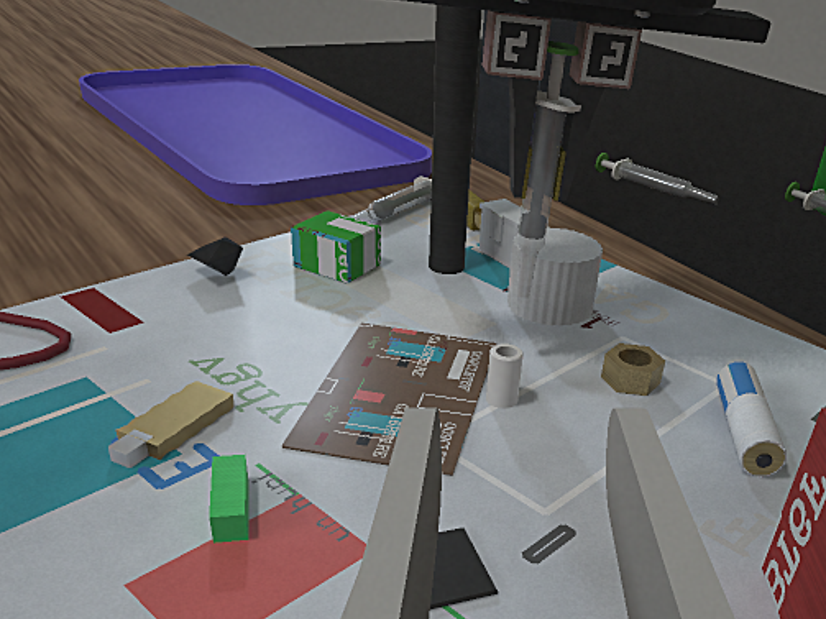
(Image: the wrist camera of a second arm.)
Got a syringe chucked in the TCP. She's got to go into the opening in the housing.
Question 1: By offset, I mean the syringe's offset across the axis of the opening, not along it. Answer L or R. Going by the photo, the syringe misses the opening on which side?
R

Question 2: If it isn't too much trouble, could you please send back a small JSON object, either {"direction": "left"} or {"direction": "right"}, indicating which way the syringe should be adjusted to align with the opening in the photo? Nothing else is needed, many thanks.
{"direction": "left"}

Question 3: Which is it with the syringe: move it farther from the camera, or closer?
Move it closer to the camera, 28.9 mm.

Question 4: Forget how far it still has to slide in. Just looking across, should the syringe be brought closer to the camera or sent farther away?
closer

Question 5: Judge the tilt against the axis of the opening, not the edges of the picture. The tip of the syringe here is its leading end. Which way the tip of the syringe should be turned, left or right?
It should be turned to the right.

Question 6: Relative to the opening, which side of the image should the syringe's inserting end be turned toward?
Right

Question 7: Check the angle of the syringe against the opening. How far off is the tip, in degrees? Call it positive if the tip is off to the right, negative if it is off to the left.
-2.2°
